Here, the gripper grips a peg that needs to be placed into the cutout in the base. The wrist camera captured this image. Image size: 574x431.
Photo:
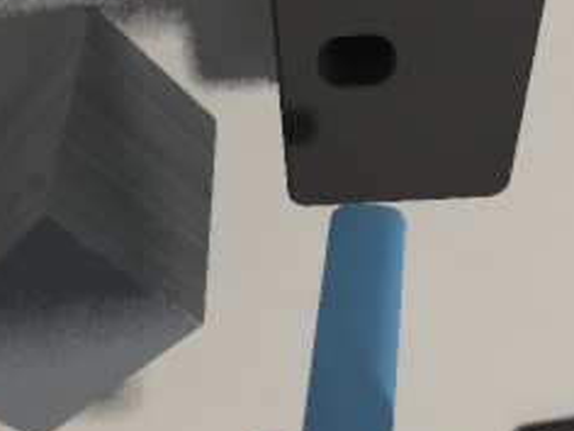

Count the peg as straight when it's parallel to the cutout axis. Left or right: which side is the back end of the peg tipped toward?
Left
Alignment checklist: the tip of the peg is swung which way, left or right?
right
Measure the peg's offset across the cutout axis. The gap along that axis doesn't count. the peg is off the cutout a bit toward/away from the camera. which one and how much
away, 11.8 mm
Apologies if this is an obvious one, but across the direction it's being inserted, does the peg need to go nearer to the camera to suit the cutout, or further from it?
nearer
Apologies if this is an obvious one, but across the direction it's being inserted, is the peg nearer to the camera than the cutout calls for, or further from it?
further
